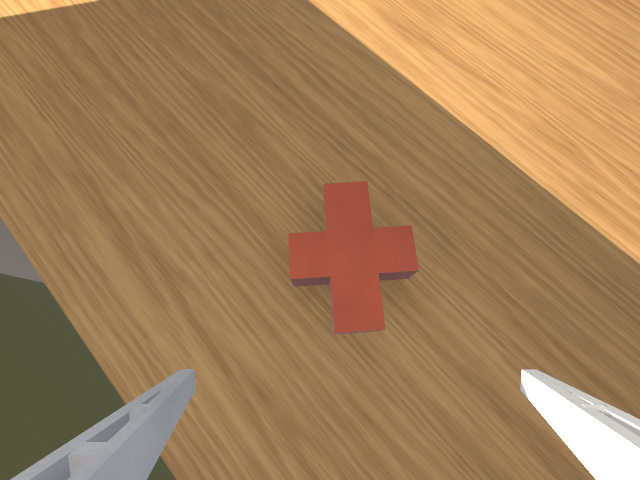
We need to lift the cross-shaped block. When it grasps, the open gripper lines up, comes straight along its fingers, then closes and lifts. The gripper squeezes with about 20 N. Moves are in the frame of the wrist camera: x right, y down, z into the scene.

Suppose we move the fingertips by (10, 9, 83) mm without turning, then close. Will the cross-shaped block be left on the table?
Yes.

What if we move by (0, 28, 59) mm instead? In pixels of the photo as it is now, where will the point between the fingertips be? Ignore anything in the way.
(342, 386)

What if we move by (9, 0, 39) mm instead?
(369, 339)
